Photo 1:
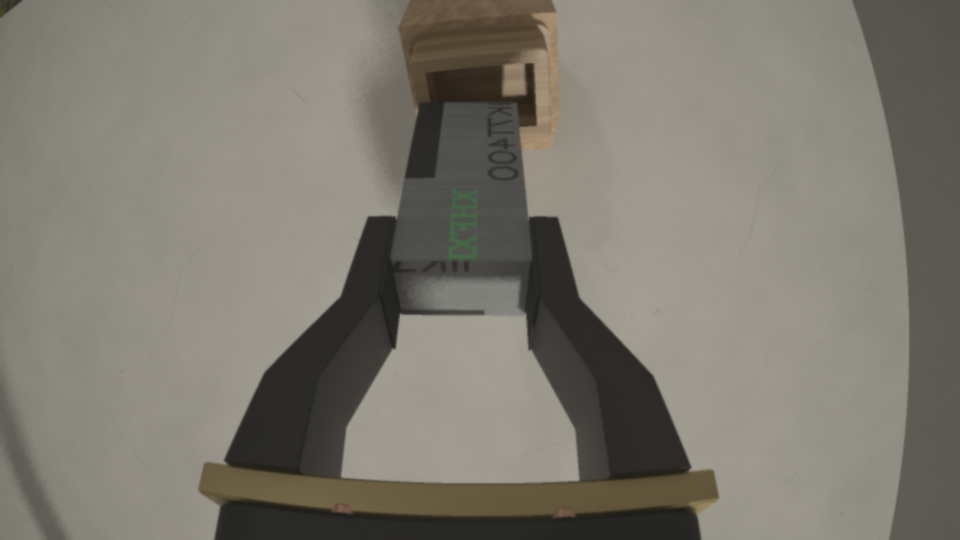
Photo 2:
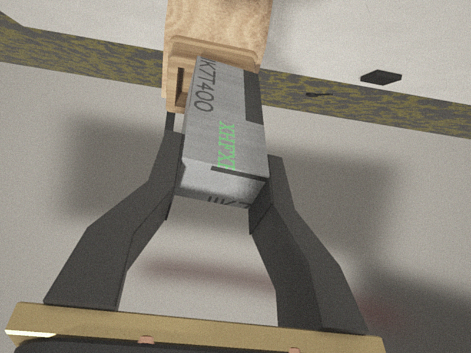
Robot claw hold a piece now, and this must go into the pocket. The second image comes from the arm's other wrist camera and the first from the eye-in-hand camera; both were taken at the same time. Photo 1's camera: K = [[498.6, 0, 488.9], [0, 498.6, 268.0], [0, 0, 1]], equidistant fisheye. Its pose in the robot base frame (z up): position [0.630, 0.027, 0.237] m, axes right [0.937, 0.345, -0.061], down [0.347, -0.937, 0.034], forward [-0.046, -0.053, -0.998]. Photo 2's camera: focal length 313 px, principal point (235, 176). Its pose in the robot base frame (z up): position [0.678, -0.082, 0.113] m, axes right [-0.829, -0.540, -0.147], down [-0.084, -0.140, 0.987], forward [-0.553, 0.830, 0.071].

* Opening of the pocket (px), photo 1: (483, 99)
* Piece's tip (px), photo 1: (468, 128)
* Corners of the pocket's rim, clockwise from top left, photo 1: (424, 72), (534, 62), (537, 126), (436, 134)
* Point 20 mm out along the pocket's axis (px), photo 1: (482, 132)
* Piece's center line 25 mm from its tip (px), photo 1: (466, 174)
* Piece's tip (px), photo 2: (222, 82)
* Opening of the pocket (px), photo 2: (208, 93)
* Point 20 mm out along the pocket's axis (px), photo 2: (206, 117)
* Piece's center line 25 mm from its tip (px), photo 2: (221, 113)
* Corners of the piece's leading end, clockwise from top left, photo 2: (197, 55), (258, 73), (244, 106), (188, 91)
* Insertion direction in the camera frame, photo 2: [-0.01, -0.75, 0.67]
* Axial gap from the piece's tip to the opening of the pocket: 2 mm
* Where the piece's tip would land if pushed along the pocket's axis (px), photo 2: (222, 80)
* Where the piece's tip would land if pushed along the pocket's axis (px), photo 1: (468, 124)

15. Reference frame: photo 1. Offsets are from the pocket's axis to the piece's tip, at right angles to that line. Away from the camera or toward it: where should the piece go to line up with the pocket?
Toward it

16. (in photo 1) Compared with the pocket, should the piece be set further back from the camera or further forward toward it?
Further forward

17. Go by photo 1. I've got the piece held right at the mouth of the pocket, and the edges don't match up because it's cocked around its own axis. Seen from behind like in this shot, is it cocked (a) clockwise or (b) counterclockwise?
a

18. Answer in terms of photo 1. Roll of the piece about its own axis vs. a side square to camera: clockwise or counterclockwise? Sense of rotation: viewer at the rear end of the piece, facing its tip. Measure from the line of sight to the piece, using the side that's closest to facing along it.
Counterclockwise

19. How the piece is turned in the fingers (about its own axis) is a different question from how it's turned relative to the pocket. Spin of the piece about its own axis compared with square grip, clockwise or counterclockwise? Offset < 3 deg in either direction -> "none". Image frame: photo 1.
none

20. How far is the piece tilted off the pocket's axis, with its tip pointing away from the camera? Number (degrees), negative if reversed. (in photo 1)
0
